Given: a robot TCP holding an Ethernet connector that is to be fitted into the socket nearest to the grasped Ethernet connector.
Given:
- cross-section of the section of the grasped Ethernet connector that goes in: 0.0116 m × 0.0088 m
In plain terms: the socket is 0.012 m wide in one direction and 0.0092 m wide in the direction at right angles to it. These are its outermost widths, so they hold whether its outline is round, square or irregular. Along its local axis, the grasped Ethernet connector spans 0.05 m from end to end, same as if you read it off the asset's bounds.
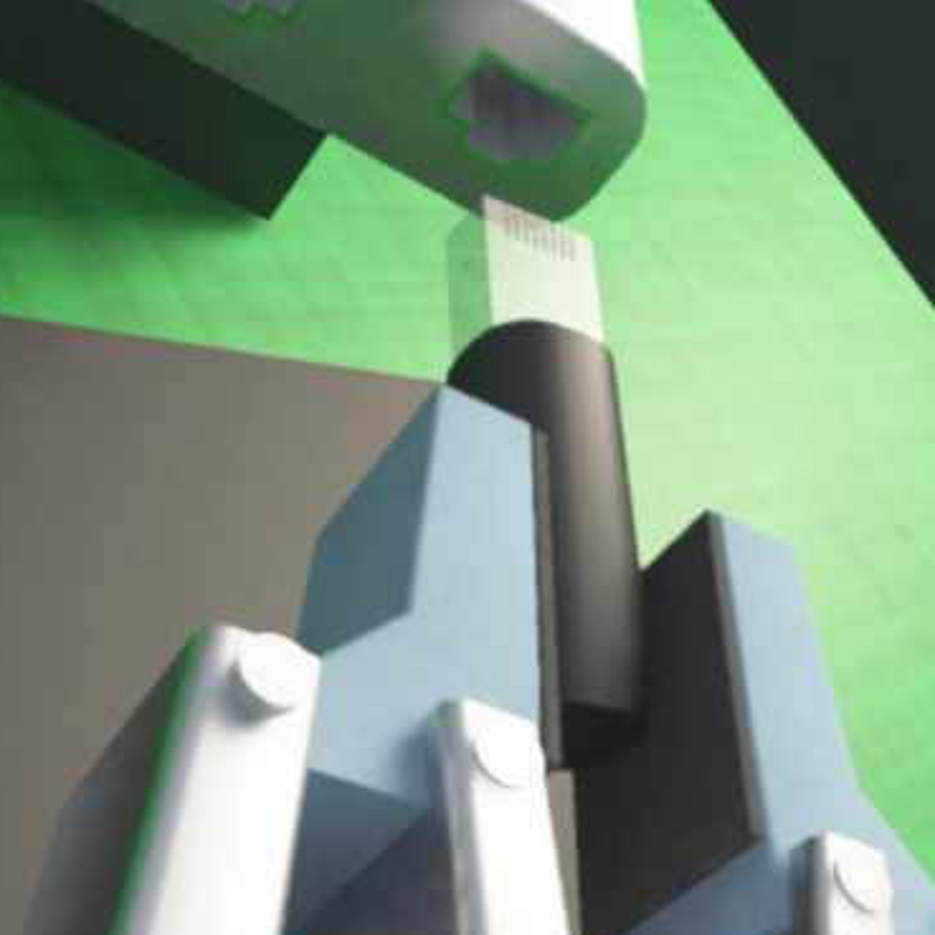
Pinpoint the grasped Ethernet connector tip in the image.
(517, 237)

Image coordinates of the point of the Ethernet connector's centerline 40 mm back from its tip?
(552, 622)

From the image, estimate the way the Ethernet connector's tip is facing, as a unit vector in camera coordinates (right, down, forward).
[-0.05, -0.87, 0.49]

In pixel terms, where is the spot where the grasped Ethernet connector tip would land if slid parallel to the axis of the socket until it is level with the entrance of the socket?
(513, 123)

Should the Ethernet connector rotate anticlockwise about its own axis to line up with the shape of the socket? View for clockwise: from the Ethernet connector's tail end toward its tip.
no

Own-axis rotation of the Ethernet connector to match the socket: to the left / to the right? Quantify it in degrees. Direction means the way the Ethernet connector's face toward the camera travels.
right, 2°

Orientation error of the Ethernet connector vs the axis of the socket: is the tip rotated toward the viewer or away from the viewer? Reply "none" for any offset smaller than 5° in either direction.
toward

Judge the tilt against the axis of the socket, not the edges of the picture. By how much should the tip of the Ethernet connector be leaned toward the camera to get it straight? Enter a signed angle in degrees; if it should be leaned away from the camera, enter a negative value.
-11°

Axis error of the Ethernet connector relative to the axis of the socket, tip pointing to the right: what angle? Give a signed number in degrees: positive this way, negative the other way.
-2

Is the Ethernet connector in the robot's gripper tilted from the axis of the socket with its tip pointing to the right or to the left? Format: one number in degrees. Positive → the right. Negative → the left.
-2

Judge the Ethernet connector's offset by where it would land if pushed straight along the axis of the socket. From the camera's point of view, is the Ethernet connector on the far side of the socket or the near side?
The far side

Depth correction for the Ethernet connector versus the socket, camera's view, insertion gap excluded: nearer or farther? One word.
nearer

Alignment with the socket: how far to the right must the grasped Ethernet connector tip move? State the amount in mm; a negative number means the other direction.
0.2
